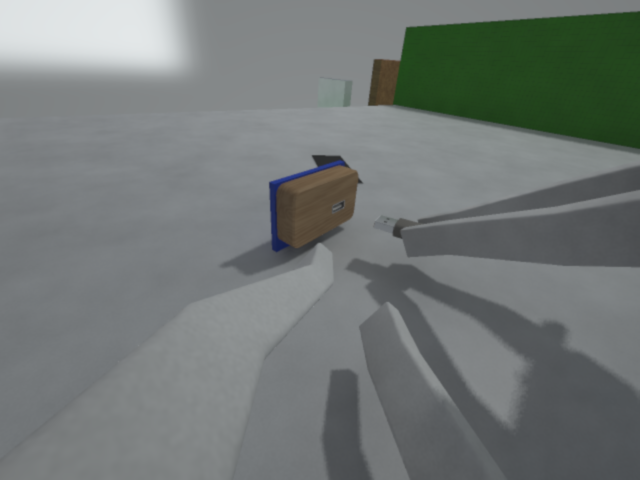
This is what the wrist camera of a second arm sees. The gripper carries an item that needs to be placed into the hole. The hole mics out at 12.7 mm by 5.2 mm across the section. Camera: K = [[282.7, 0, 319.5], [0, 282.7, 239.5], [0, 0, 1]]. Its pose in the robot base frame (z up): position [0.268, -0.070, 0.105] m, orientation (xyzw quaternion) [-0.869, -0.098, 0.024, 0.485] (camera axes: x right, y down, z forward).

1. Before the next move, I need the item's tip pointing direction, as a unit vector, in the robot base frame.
[-0.95, 0.30, 0.00]
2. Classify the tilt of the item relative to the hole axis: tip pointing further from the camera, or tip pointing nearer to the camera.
Nearer
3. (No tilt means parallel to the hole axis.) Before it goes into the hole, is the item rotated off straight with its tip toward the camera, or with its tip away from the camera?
It's rotated with its tip toward the camera.
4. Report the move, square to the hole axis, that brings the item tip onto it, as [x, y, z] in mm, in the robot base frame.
[0.8, 1.4, -1.6]
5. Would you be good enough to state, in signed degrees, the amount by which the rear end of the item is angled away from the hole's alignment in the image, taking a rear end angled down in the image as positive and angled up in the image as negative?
-6°
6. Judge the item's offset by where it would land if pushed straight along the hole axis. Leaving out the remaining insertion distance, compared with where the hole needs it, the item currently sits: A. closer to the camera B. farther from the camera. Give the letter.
A
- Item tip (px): [376, 221]
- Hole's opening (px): [338, 206]
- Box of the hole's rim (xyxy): [332, 200, 344, 213]
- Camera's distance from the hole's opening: 19.3 cm
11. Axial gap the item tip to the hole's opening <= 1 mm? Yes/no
No
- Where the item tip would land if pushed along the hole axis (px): [337, 205]
